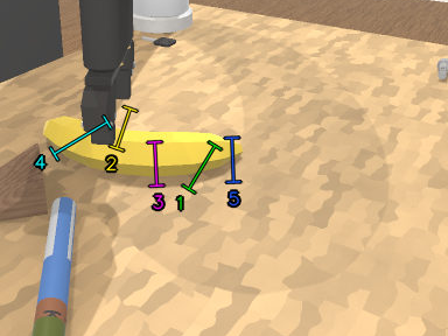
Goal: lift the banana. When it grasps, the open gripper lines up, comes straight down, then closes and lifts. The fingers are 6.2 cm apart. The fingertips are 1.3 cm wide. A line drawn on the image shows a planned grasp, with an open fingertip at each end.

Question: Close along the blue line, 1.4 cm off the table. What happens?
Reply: It slips out of the fingers as they lift.
